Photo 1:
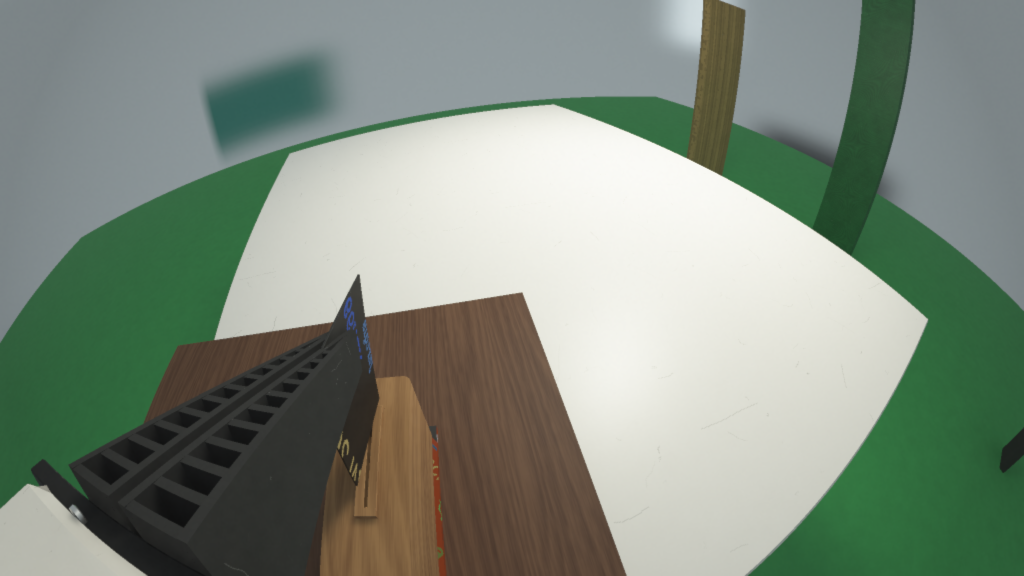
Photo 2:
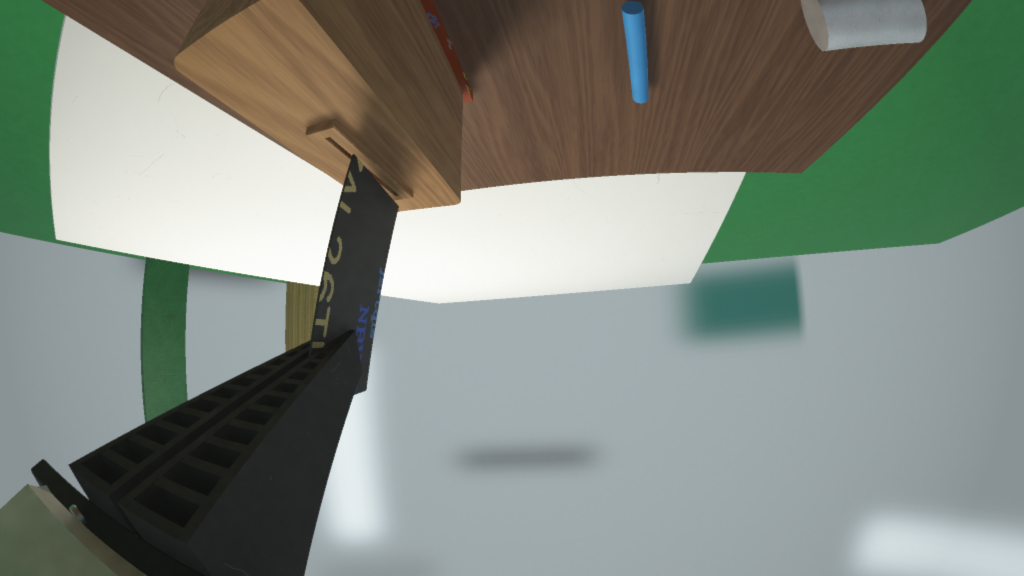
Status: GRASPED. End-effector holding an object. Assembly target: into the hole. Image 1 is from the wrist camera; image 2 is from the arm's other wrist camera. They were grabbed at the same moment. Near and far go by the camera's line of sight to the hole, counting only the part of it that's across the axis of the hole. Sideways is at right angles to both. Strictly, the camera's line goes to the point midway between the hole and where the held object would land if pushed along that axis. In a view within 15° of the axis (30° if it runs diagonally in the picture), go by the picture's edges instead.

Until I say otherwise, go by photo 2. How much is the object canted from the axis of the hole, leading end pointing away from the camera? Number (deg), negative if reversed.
-5

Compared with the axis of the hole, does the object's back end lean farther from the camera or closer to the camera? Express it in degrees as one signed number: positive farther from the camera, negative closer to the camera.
+5

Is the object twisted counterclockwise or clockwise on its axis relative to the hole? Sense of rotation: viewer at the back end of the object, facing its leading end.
clockwise

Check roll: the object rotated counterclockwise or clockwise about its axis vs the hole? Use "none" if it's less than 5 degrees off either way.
clockwise

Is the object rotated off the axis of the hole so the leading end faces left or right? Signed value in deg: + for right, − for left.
+9

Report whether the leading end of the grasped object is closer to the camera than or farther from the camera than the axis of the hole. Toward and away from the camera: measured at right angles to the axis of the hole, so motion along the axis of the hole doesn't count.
farther

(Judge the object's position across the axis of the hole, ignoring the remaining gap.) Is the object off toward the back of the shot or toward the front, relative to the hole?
Toward the back

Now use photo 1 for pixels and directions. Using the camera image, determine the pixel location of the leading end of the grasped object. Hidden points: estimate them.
(367, 439)

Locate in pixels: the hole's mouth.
(368, 457)

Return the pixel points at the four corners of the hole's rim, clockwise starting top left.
(370, 414), (373, 414), (366, 505), (363, 505)

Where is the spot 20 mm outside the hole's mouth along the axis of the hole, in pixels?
(354, 438)

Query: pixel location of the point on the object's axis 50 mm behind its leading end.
(350, 382)

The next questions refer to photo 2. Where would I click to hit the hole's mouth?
(367, 171)

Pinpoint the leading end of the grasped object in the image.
(379, 183)

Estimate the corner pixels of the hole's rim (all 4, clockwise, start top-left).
(326, 139), (330, 138), (398, 195), (394, 195)

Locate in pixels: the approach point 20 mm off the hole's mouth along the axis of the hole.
(362, 220)

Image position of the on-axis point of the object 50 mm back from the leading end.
(352, 307)

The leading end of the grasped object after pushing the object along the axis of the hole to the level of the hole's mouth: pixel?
(379, 180)

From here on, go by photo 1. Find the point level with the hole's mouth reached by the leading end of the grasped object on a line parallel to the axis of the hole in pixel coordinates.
(368, 441)

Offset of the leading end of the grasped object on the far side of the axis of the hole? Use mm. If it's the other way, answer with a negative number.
+8

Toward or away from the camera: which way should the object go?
Toward the camera

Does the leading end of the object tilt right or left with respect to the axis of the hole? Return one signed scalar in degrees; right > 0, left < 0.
-8

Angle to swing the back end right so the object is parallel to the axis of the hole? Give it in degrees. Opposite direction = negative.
-8
